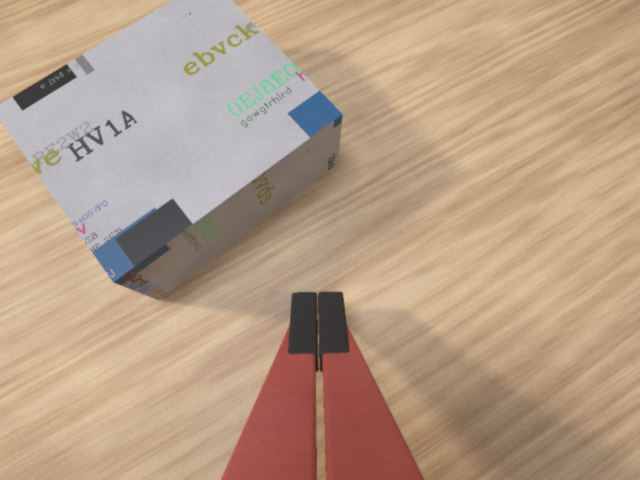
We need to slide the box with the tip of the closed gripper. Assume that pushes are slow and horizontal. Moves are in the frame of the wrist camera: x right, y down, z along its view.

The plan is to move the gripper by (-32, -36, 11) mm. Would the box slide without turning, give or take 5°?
Yes.

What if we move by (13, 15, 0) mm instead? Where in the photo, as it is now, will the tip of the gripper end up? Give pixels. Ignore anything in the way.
(356, 347)
